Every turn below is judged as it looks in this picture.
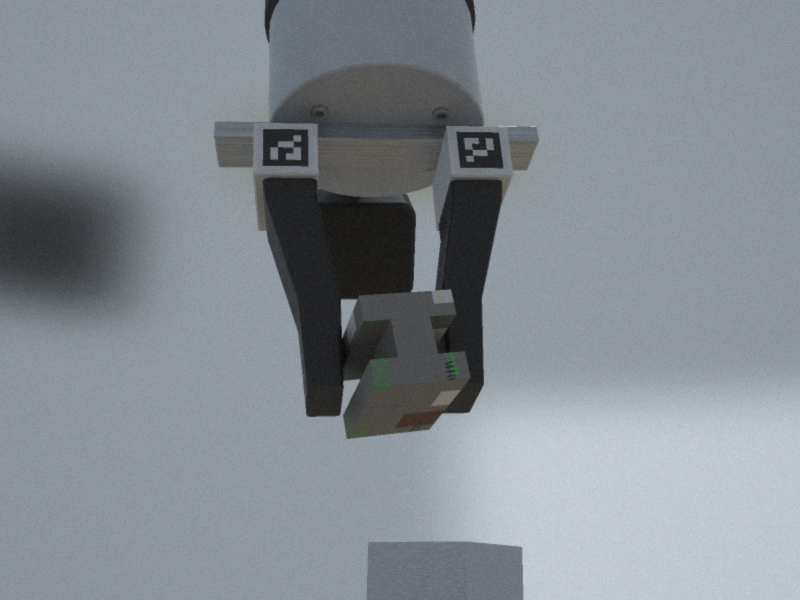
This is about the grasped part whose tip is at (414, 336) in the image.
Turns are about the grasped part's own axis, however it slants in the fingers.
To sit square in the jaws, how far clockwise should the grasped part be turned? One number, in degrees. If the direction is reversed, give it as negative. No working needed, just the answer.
7
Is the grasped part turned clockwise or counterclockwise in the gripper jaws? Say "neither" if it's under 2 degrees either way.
Counterclockwise
